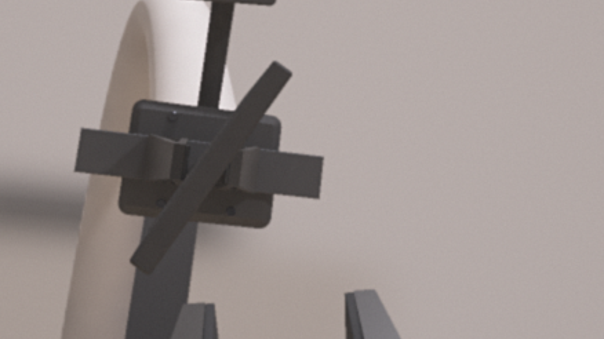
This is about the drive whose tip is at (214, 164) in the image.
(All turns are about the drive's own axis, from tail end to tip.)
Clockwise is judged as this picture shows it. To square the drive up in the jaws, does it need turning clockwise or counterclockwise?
Counterclockwise

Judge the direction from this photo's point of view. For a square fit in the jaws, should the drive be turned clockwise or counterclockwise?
Counterclockwise

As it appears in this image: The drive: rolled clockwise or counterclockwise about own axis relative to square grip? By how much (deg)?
Clockwise, 29°

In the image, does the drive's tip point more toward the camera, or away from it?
Toward
